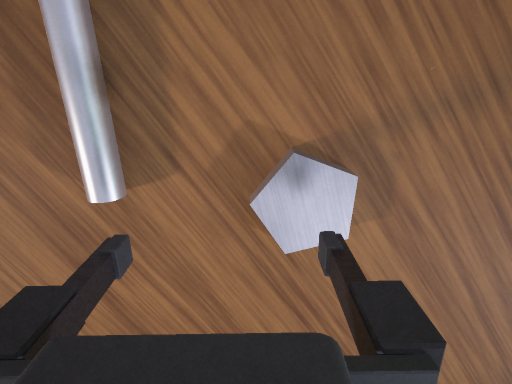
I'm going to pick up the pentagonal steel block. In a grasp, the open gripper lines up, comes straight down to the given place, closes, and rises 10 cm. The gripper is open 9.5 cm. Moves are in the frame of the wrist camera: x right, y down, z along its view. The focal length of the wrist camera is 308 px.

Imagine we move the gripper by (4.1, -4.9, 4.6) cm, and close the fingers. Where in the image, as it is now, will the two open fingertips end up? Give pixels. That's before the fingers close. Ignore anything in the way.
(222, 160) and (367, 158)

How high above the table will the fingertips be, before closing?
0.8 cm

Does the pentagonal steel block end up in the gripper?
No.

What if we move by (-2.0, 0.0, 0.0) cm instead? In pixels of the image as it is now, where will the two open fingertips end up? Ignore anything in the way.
(92, 248) and (279, 245)

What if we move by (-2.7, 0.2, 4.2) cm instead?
(115, 240) and (263, 237)
